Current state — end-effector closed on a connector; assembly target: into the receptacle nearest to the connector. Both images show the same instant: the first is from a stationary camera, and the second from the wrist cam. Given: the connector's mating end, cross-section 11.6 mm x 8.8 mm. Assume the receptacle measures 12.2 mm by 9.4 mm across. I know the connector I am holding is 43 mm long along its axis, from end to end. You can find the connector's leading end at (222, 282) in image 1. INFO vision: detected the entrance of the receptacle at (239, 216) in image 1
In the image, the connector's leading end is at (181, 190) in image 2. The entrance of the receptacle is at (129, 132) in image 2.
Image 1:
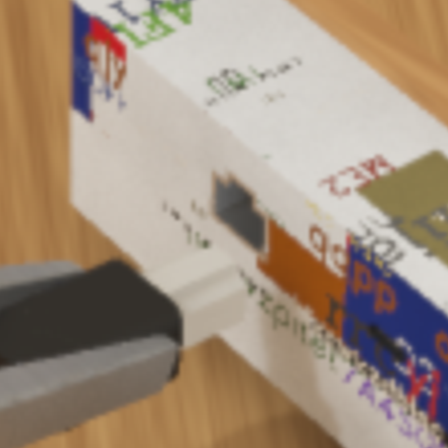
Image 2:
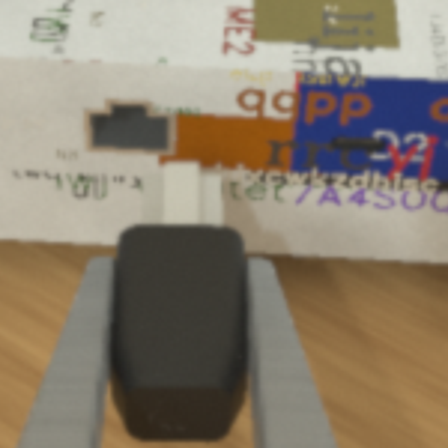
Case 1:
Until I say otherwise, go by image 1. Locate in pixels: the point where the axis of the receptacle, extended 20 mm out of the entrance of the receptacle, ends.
(133, 267)

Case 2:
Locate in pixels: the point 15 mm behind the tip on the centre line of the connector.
(145, 318)

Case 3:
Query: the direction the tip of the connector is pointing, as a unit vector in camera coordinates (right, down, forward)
[0.77, -0.43, 0.46]

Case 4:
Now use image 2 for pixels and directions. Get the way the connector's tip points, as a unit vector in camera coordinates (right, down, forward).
[0.00, -0.65, 0.76]

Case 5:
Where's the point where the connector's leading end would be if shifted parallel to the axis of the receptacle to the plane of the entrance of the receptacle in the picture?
(185, 144)

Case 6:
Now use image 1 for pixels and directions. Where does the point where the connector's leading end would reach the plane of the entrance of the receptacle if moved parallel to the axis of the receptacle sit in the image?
(274, 256)

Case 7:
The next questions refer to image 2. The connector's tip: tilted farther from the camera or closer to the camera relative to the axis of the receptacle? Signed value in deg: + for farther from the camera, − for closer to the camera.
5

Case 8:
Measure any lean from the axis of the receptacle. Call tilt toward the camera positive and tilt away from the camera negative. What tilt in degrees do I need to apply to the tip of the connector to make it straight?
+5°

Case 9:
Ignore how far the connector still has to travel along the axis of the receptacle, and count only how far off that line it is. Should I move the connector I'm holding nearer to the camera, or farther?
I should move it nearer.

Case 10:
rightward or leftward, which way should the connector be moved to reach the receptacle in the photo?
leftward

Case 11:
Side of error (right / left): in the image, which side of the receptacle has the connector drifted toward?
Right

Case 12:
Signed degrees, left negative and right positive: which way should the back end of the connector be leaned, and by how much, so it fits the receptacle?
-3°

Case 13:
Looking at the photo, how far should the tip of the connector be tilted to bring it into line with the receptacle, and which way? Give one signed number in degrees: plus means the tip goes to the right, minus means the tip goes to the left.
3°
